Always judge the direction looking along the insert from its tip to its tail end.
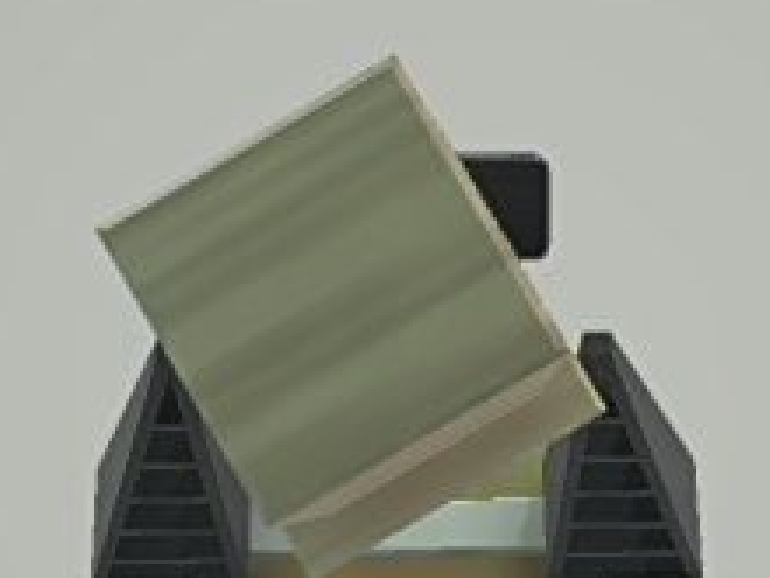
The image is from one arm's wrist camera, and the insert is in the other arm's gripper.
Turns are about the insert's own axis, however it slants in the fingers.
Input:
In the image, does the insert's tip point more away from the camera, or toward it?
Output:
Toward
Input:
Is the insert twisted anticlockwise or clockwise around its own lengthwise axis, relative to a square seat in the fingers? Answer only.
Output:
Anticlockwise
